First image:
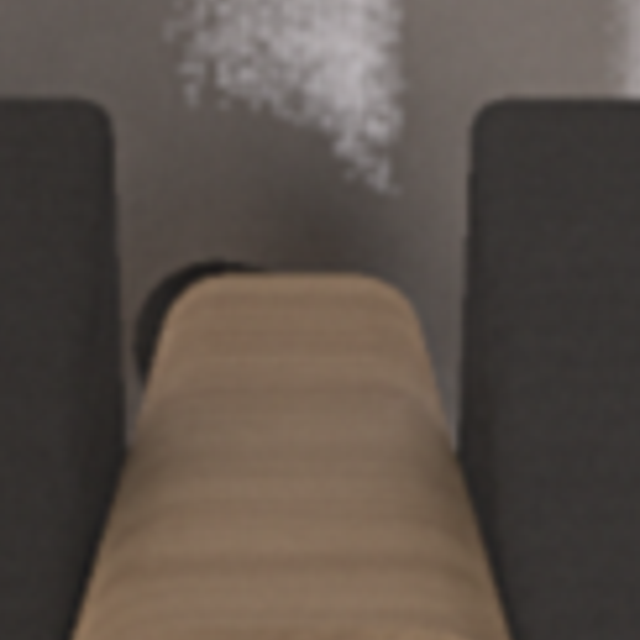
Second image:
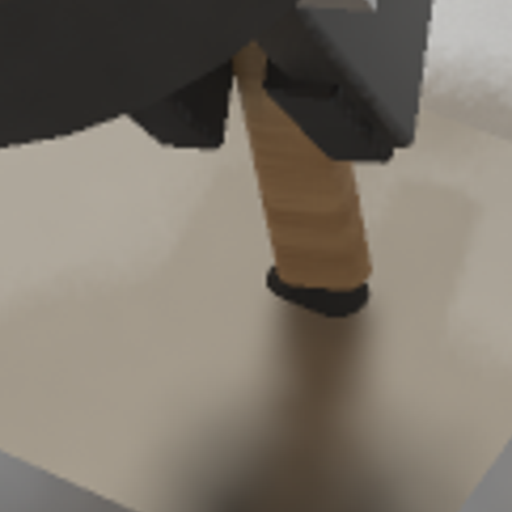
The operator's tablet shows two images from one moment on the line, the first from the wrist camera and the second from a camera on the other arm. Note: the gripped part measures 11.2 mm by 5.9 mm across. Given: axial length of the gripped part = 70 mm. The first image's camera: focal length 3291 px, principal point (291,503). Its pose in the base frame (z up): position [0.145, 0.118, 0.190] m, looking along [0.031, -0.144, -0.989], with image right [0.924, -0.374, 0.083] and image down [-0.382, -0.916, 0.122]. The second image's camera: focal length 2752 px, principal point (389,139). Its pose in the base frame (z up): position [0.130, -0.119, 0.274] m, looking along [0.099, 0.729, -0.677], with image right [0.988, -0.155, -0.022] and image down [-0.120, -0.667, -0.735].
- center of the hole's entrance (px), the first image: (274,362)
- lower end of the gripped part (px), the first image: (291,341)
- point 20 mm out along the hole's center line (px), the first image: (315,403)
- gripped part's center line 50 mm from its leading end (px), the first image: (291,578)
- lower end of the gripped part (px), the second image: (324,270)
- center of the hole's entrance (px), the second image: (317,286)
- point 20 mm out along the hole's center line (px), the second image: (310,160)
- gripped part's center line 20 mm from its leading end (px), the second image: (300,150)
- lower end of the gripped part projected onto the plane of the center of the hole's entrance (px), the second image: (325,280)
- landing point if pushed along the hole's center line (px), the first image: (288,339)
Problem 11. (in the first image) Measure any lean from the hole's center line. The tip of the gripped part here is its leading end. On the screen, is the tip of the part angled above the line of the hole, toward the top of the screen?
Yes
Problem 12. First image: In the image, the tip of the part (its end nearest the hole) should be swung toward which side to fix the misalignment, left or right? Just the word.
left
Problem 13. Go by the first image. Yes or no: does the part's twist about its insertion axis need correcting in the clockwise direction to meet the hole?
Yes
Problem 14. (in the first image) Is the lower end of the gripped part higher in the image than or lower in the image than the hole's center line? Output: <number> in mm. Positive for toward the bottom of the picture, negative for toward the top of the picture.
-1.0
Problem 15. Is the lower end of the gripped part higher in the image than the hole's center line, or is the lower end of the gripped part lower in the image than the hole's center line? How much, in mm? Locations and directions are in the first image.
higher, 1.0 mm
